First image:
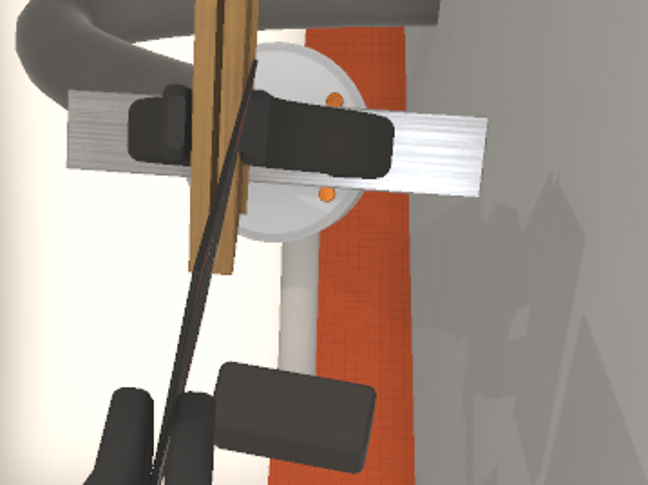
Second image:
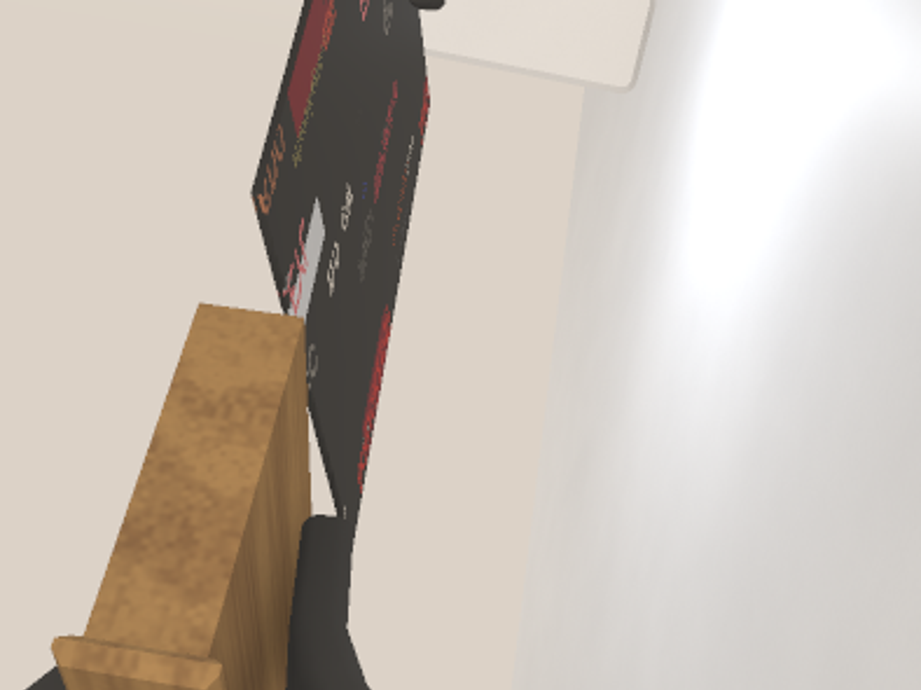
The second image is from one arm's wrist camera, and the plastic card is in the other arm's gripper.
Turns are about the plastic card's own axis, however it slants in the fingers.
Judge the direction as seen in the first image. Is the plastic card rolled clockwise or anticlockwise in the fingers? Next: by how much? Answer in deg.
Clockwise, 9°
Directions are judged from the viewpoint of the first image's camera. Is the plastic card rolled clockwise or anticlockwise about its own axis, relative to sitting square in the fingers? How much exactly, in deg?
Clockwise, 9°
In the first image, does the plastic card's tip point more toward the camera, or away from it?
Away
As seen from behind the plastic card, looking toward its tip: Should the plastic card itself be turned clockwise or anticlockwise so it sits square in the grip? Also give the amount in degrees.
Anticlockwise, 9°
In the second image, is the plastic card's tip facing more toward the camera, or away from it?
Toward
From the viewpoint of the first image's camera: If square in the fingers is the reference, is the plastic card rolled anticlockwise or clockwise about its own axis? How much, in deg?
Clockwise, 9°
